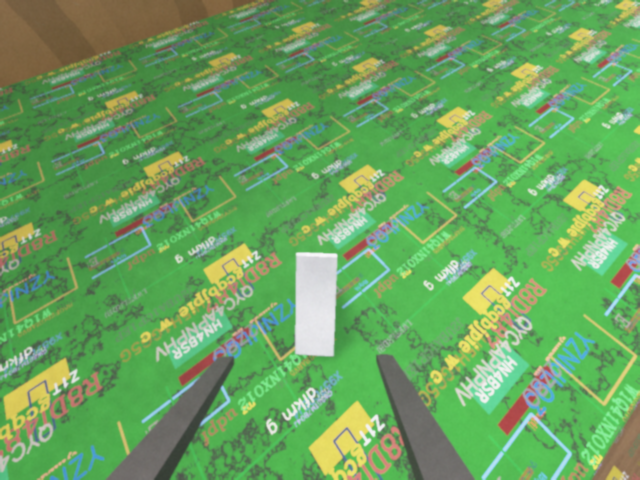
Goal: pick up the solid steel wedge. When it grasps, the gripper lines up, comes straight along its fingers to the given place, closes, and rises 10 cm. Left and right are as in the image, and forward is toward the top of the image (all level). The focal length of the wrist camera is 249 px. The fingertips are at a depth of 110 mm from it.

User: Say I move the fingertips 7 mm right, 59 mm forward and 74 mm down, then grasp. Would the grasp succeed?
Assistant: Yes.

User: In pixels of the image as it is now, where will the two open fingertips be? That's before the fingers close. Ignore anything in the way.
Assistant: [284, 284] and [361, 283]

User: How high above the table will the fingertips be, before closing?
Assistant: 11 mm
